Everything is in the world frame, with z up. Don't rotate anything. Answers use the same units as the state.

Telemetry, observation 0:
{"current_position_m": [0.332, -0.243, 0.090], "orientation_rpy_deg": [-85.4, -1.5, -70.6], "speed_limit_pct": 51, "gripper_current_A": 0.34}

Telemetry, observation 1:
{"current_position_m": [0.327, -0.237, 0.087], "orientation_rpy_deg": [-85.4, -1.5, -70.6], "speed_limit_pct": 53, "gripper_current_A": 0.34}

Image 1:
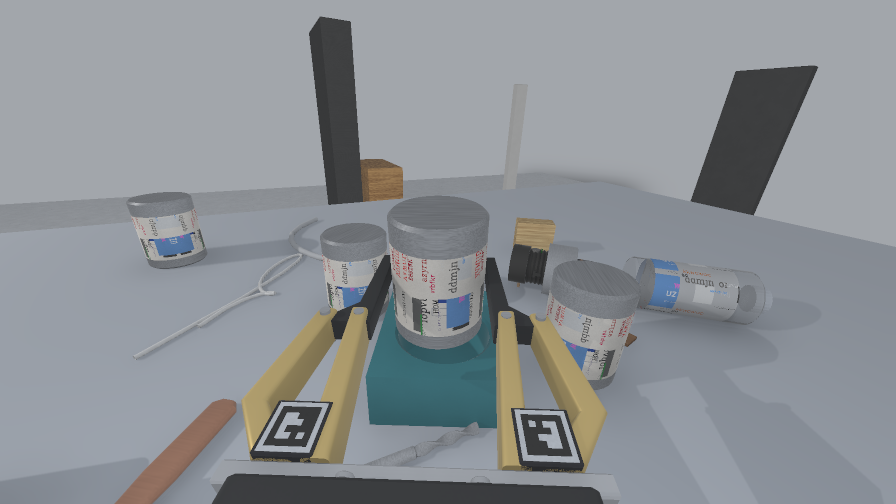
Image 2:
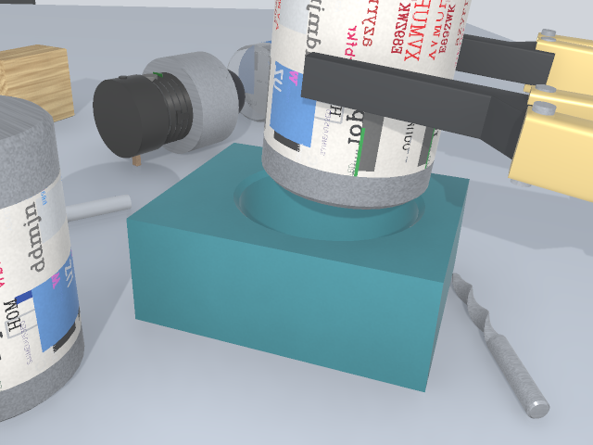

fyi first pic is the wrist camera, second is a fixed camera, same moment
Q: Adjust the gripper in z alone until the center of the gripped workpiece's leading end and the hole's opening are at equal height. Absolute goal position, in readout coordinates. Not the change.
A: [0.327, -0.237, 0.076]

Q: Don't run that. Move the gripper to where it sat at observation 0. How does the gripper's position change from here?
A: [0.005, -0.006, 0.003]
